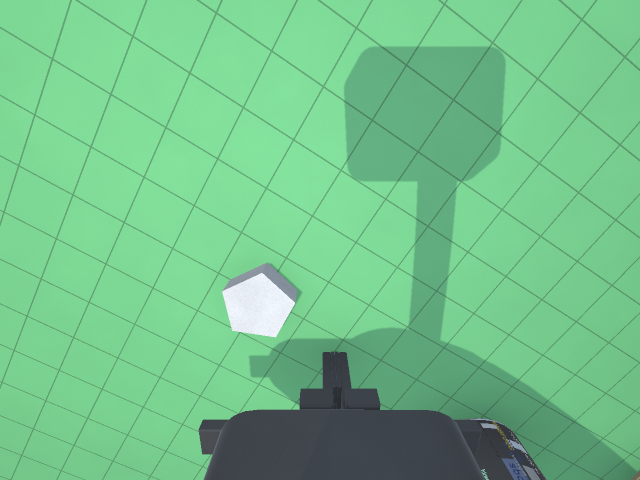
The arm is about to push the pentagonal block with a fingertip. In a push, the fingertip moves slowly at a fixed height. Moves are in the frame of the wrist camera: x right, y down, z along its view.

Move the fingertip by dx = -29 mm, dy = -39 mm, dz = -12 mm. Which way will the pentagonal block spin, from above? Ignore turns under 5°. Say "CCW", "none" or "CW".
CCW

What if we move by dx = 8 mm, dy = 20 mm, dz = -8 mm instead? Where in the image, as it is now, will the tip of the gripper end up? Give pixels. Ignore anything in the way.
[349, 402]

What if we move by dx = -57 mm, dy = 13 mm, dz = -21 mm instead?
[229, 404]
